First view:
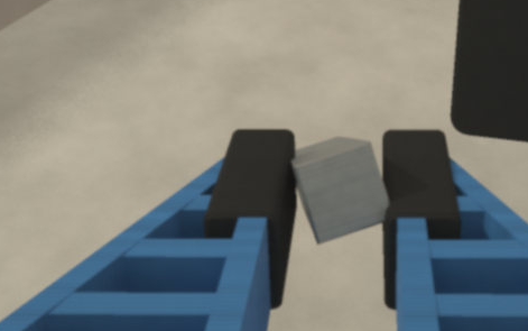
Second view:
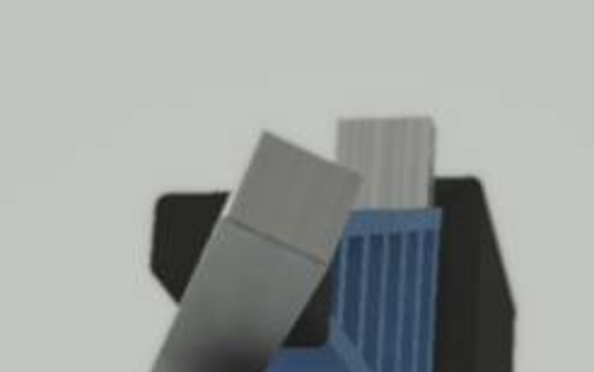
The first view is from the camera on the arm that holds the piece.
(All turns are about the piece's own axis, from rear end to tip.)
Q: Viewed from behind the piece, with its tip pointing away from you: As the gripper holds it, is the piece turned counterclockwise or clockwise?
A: Counterclockwise
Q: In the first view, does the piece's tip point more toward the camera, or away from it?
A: Away
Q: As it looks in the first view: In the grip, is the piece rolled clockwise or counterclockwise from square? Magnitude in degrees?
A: Counterclockwise, 18°
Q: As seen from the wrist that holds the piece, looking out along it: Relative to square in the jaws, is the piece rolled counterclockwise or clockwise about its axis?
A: Counterclockwise
